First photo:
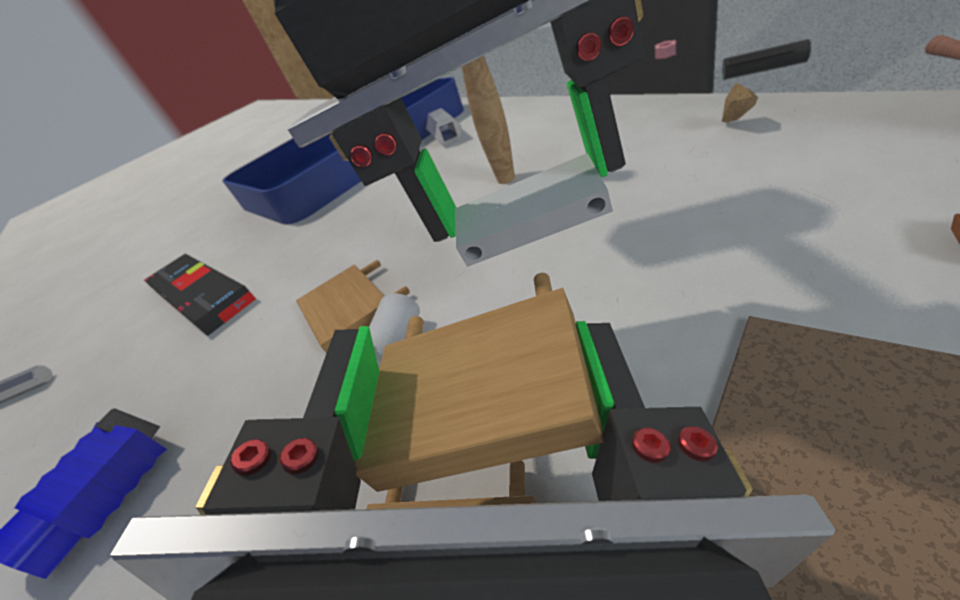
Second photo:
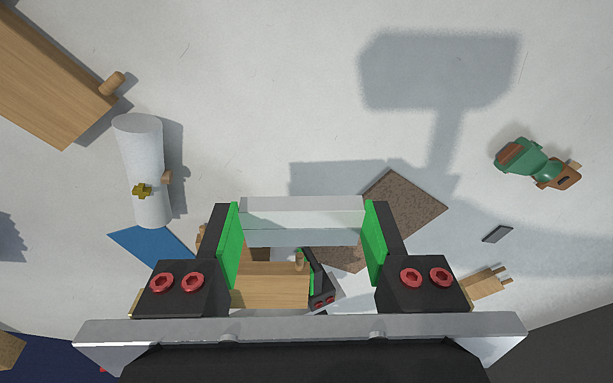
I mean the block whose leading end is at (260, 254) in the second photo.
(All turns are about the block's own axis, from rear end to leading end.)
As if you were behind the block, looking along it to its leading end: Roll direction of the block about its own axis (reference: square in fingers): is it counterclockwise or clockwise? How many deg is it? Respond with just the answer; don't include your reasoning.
Counterclockwise, 23°

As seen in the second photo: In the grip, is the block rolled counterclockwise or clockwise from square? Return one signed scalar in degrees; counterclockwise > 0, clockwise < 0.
-23

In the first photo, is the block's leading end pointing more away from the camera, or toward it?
Away

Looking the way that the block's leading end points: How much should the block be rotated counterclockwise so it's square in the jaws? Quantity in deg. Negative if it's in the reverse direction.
-23
